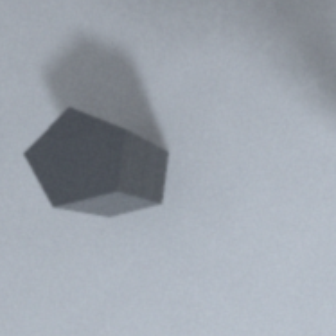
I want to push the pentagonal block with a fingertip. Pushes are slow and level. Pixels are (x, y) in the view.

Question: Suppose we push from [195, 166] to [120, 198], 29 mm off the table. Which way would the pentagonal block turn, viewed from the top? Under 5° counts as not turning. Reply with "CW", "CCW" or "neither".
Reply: CW
